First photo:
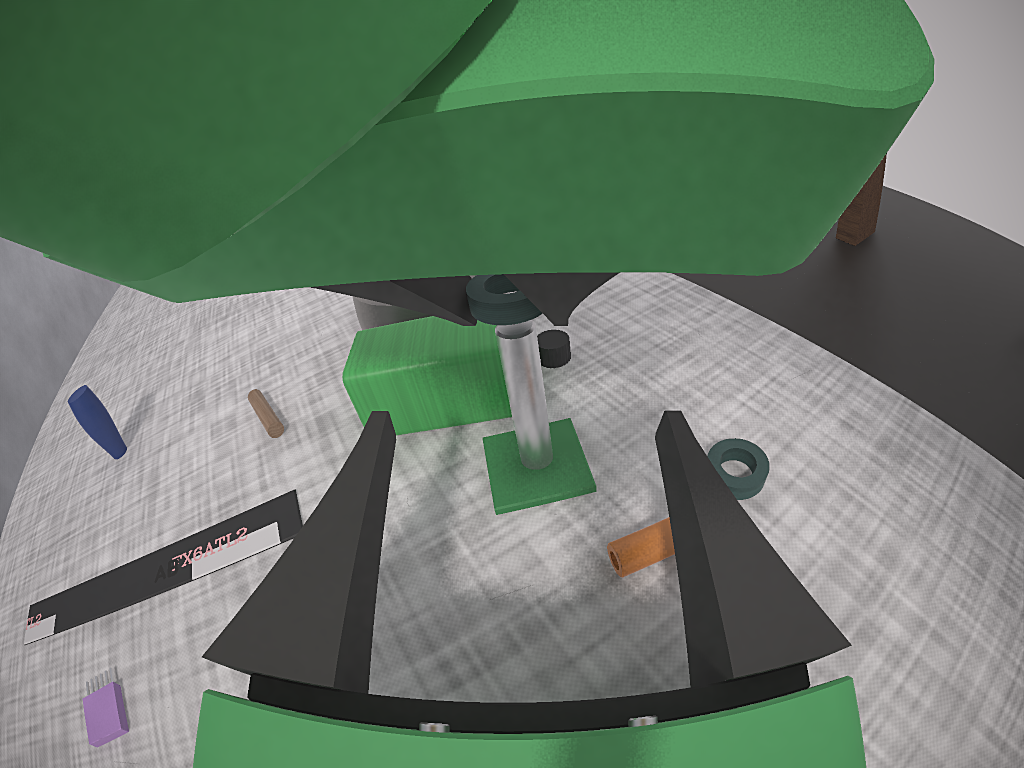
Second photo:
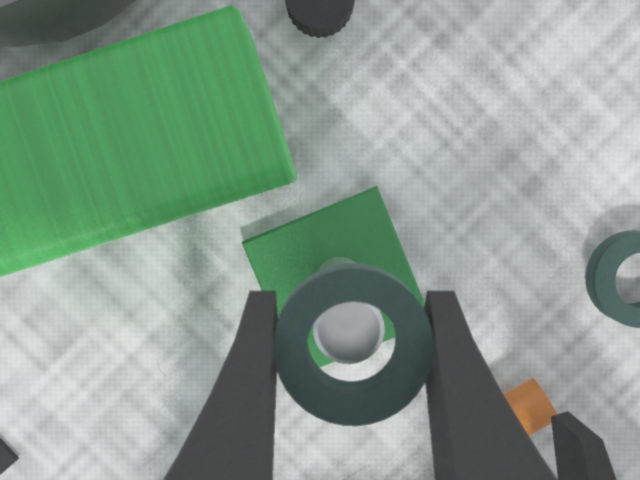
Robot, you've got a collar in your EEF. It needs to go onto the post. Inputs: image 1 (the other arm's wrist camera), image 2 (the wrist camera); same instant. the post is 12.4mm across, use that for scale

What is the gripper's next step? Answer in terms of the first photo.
It's lined up and straight, so slide it straight on.

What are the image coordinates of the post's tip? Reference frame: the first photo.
[514, 325]

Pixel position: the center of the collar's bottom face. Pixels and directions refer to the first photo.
[511, 303]

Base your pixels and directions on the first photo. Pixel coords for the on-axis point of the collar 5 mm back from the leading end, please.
[508, 288]

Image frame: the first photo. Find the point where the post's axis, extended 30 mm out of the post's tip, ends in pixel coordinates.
[498, 232]

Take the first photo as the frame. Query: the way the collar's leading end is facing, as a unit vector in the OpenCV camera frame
[0.15, 0.77, 0.62]

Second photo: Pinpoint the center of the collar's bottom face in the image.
[351, 337]

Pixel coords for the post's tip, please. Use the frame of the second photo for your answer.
[349, 330]

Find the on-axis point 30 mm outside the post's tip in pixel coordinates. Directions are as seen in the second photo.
[358, 378]

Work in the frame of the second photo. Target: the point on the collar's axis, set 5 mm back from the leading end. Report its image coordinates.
[352, 345]

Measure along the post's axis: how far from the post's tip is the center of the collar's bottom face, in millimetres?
7.5 mm

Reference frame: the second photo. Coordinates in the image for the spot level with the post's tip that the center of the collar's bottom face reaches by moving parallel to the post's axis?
[349, 328]

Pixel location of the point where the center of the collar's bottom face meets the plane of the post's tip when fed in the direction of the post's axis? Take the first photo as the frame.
[515, 324]
